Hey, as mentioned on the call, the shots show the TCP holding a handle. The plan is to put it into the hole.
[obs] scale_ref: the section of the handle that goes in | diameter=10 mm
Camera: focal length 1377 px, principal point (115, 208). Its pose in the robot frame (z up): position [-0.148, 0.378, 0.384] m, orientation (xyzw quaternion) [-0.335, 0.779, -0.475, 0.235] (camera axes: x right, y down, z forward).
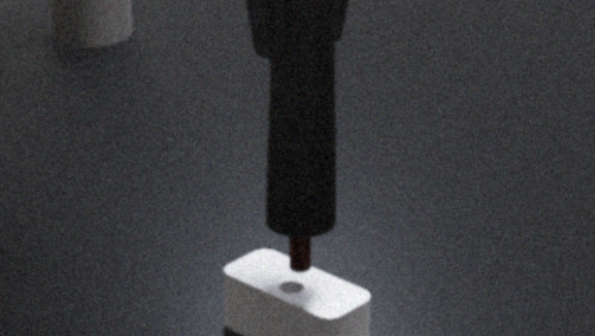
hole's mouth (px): (291, 287)
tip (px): (299, 268)
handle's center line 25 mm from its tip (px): (300, 217)
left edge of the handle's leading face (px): (289, 267)
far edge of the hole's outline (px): (291, 280)
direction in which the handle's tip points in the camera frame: [0.05, 0.90, 0.44]
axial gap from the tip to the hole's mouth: 12.2 mm
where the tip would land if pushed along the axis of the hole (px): (299, 292)
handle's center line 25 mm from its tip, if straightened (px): (300, 217)
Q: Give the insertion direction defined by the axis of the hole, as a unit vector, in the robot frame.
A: [0.00, 0.00, -1.00]
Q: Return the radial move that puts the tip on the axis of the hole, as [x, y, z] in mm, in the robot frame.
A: [5.6, -0.8, 0.0]
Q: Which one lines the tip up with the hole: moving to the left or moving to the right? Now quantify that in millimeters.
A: left, 3.7 mm
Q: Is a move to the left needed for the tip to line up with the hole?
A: yes
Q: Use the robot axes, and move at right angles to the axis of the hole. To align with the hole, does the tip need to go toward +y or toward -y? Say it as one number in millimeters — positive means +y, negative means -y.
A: -0.8
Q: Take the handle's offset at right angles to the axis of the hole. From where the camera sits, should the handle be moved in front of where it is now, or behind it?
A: behind
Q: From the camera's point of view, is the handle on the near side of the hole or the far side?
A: The near side.
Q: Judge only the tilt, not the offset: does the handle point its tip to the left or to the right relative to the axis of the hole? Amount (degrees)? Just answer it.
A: 0°
